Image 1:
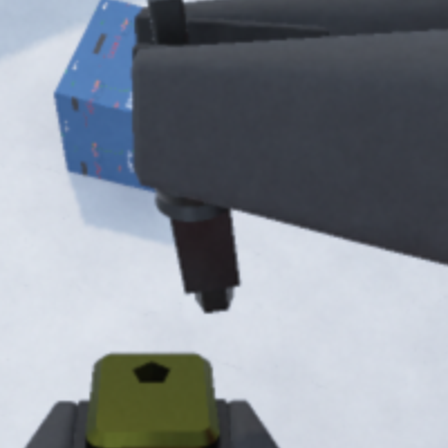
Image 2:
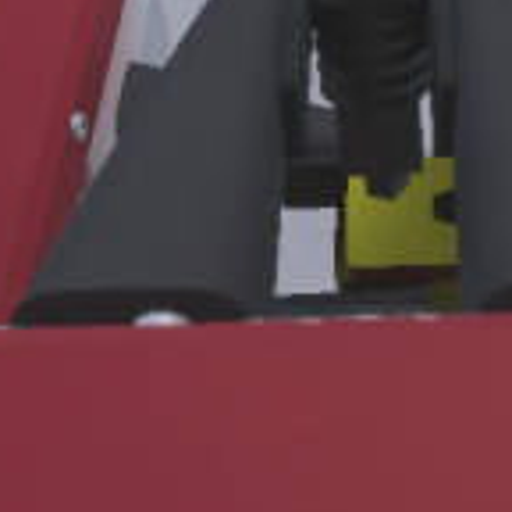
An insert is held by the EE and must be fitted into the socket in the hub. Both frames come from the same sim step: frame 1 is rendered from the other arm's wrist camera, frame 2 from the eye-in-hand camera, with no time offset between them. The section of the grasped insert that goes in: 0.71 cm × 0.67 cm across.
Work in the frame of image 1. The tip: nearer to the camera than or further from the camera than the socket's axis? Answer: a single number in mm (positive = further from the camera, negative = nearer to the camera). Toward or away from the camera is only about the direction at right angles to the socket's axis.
-11
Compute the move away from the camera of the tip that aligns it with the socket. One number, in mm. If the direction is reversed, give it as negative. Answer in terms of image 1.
11
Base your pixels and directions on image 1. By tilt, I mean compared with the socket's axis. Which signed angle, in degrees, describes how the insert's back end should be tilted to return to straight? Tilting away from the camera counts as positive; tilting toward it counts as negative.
+4.1°
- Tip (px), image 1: (215, 302)
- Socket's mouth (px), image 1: (151, 373)
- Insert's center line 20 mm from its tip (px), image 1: (198, 197)
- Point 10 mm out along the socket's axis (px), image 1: (150, 333)
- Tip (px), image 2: (386, 185)
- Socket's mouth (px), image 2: (451, 207)
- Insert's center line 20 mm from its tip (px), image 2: (377, 83)
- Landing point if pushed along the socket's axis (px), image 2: (387, 268)
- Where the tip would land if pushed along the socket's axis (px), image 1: (210, 407)
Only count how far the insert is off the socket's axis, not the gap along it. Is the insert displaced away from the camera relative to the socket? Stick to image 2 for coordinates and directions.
No
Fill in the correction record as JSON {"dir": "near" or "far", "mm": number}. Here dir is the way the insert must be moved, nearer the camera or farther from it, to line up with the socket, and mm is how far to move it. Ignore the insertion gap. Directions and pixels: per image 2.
{"dir": "far", "mm": 12}
